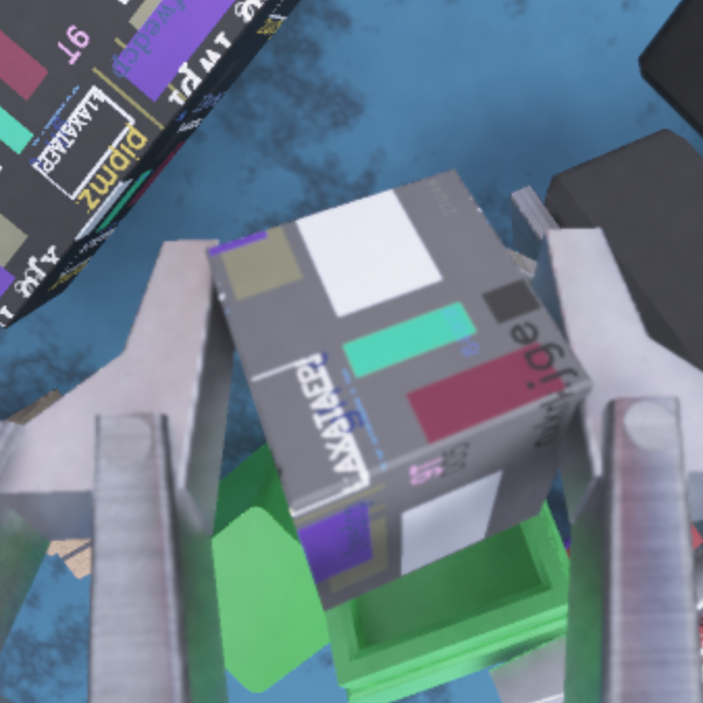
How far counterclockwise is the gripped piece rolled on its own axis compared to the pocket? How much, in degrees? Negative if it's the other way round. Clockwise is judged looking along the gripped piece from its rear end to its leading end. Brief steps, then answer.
Across its leading end, its midline runs from [289, 497] to [483, 418]
Matched to the pocket, that would run from [286, 483] to [488, 430]
So it's rolled about 8° counterclockwise
Answer: +8
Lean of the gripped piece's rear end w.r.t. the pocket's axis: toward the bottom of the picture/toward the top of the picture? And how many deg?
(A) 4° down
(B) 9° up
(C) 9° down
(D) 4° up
D
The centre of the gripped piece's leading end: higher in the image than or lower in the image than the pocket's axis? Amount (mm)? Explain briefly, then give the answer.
Leading end at [389, 456], pocket at [420, 518]
Gap along the axis ≈ 34.1 mm
Pushed straight in, it lands at [440, 518]
Its miss has a component of 1.9 px toward the bottom of the picture
Scale that way ≈ 5.95 px/mm
Offset = 1.9 / 5.95 = 0.3 mm
Answer: lower, 0.3 mm
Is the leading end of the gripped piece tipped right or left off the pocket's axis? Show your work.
Leading end at [389, 456]
30 mm back along its center line: [386, 350]
If it were straight, that would be at [317, 369]
The difference has a component of 66.2 px right
At about 8.75 px/mm, that's 66.2 / 8.75 = 7.6 mm
Its rear end leans asin(7.6 / 30) = 15° that way, so its leading end points left
Answer: left
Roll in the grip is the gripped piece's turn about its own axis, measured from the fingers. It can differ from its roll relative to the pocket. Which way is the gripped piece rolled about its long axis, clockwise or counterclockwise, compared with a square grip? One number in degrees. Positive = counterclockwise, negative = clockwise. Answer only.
+21
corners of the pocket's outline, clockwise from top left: [317, 463], [475, 404], [540, 582], [356, 649]
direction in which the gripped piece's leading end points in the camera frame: [0.02, 0.64, 0.77]
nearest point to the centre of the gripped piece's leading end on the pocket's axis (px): [364, 456]
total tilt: 15°
